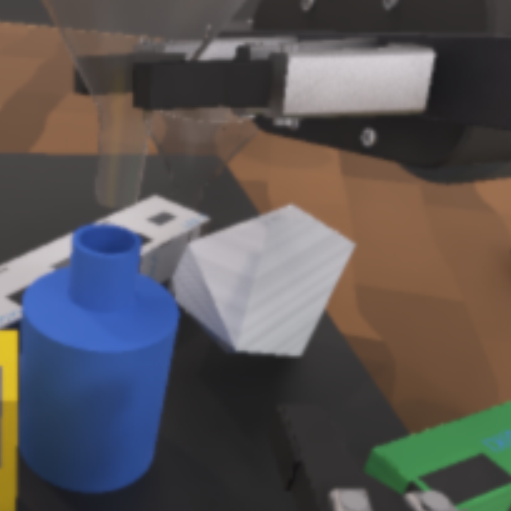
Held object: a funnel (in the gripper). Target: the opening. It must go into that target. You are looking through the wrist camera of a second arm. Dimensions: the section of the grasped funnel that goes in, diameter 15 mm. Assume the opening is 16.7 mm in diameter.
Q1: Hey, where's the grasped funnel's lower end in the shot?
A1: [116, 200]
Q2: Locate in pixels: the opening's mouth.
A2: [106, 239]
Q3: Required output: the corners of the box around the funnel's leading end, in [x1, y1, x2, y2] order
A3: [96, 192, 137, 208]
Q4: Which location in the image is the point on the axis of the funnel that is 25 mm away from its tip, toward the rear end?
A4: [125, 114]
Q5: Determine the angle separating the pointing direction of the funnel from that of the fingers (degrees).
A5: 89
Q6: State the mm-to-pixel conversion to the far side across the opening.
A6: 1.6
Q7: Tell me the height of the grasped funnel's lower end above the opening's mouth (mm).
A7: 10
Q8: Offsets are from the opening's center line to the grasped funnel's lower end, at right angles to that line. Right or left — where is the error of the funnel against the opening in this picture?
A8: Right
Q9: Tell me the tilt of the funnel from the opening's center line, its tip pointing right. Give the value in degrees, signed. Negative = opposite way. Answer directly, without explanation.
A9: 0
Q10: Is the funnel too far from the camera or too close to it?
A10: Too far from the camera, by 7 mm.
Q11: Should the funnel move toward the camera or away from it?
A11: toward
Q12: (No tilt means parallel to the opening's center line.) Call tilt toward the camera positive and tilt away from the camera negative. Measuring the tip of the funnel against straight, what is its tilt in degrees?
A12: +3°
